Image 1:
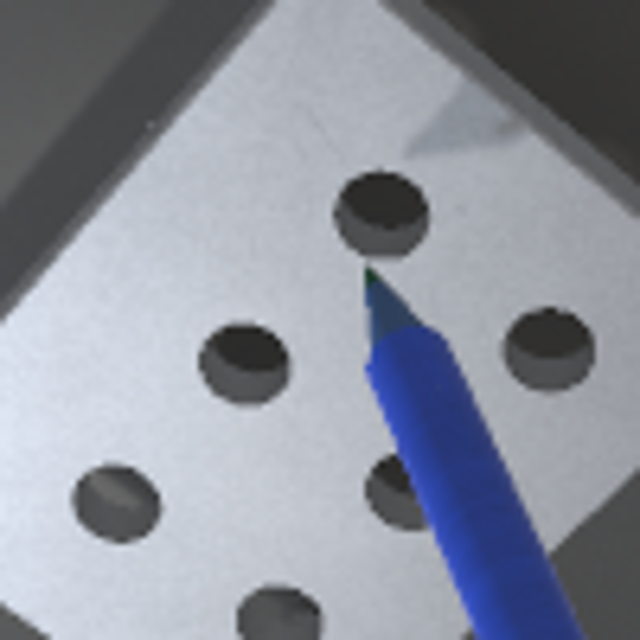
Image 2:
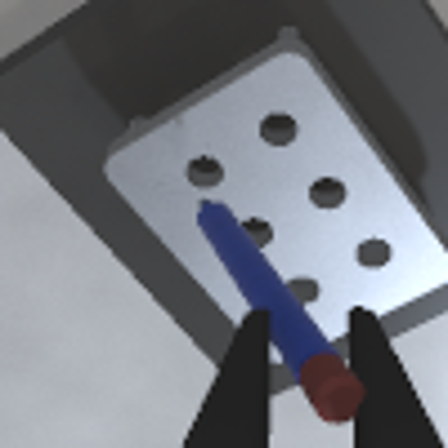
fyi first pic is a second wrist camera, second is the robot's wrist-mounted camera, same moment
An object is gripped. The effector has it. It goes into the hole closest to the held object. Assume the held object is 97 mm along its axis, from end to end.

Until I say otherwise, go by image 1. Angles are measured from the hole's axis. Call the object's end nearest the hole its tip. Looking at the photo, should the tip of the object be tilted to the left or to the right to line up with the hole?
To the right.

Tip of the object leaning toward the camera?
Yes

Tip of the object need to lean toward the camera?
No

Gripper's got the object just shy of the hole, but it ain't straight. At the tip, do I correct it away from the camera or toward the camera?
Away
